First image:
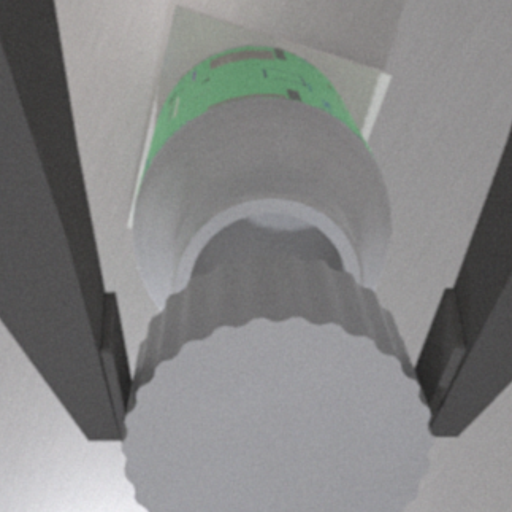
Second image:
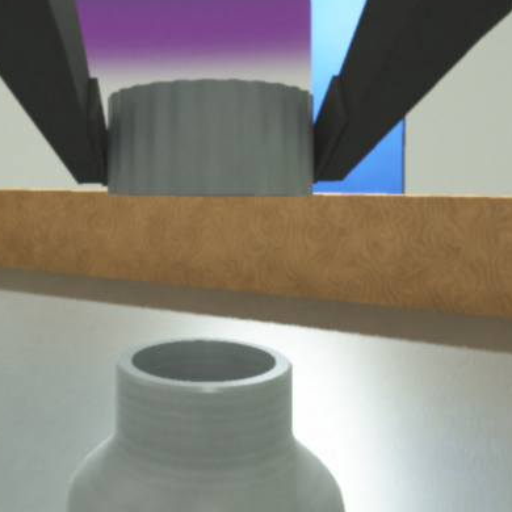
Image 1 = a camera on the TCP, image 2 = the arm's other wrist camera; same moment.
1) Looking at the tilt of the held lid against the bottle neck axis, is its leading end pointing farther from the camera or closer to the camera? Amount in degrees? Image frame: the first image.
0.4 degrees closer

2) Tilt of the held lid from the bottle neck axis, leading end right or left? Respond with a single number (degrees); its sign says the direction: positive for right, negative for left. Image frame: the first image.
+0.6
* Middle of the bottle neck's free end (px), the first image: (267, 291)
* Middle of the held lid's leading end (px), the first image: (270, 382)
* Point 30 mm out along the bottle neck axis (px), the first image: (274, 345)
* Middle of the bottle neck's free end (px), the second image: (203, 358)
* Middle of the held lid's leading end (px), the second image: (208, 195)
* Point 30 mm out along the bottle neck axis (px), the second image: (203, 253)
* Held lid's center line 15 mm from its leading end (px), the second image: (209, 142)
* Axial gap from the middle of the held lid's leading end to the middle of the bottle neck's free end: 0.0466 m
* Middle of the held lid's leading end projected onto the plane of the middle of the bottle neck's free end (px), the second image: (209, 358)
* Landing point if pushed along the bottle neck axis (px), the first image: (261, 292)
